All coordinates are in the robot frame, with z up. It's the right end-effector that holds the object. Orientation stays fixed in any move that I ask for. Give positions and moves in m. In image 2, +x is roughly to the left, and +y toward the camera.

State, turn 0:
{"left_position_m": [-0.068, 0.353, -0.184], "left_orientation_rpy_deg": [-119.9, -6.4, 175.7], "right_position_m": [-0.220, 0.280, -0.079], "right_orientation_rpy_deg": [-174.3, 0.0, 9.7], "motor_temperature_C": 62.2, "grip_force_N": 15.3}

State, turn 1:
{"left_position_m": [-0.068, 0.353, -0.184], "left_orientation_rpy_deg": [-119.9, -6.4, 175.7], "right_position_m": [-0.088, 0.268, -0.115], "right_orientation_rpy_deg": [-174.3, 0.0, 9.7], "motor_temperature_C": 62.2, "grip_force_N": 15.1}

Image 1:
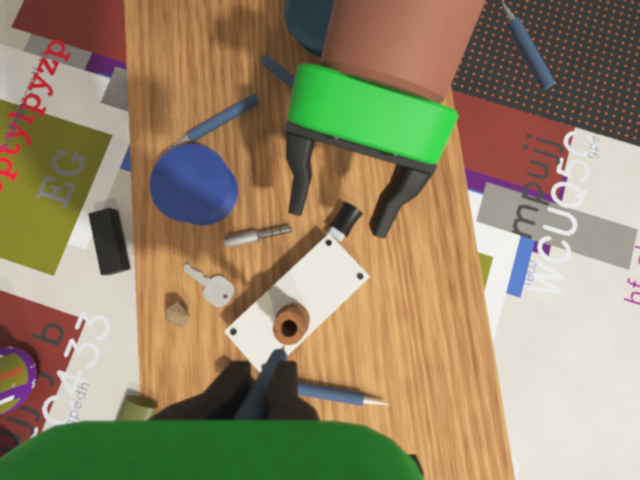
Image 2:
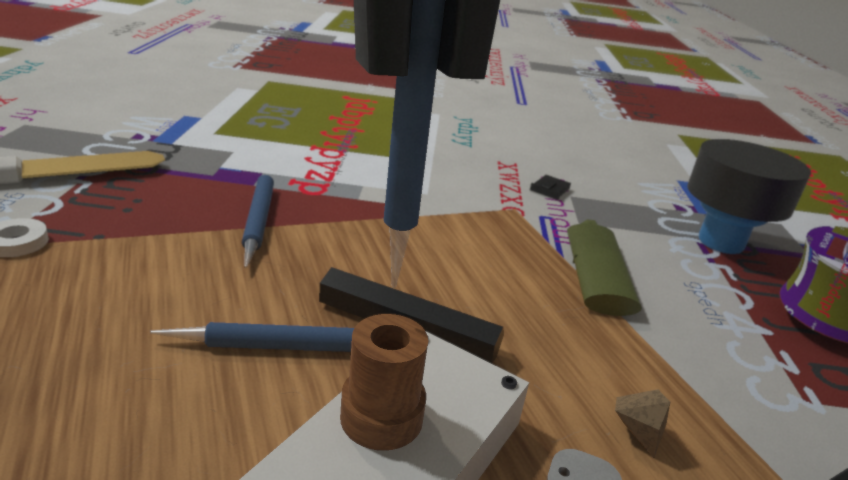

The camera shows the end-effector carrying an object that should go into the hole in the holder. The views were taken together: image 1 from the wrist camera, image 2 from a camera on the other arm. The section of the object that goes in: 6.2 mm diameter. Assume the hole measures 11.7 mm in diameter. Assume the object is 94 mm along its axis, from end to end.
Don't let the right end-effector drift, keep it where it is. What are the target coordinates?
[-0.088, 0.268, -0.115]
